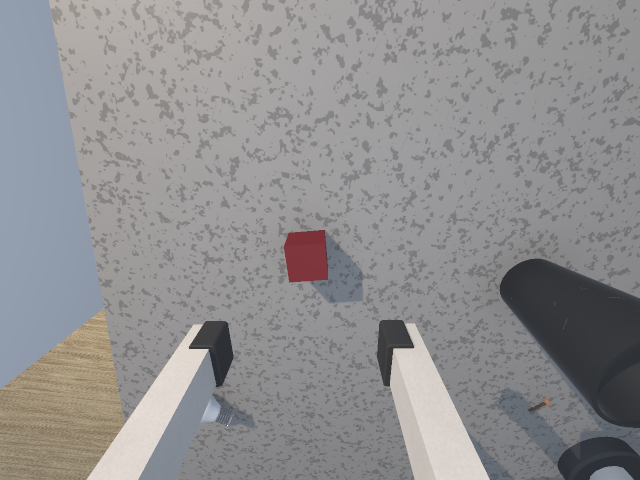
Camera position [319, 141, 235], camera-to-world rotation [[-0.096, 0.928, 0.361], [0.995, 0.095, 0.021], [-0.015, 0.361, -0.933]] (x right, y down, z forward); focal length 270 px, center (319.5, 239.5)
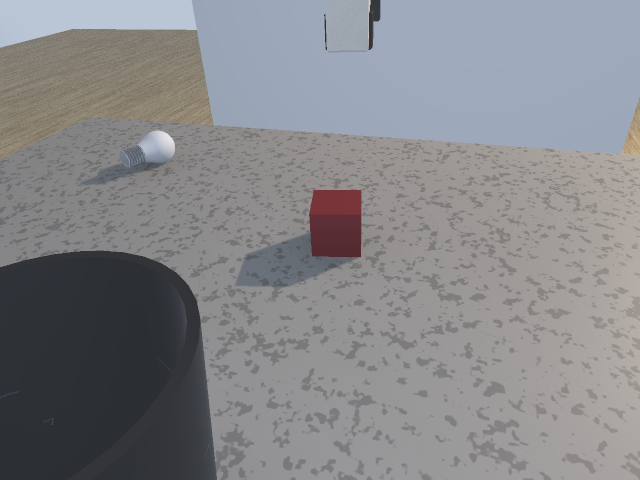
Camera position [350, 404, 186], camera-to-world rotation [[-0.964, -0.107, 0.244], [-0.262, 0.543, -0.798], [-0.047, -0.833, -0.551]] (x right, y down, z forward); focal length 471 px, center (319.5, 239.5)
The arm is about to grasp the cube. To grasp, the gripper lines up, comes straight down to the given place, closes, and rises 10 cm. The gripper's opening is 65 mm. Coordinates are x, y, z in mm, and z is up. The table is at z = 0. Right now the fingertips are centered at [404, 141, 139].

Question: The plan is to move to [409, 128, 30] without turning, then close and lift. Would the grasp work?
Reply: Yes.

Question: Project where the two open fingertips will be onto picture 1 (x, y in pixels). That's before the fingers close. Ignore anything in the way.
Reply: [257, 250] and [336, 249]
